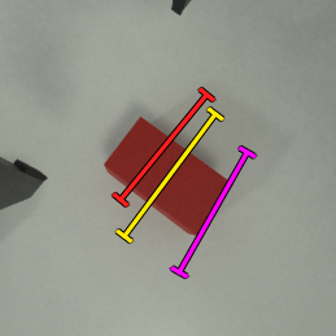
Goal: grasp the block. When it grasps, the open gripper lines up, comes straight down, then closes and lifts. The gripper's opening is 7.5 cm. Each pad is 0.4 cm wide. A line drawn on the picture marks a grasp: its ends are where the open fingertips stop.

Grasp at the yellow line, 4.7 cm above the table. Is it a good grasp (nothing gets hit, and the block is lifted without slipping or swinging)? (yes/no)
no
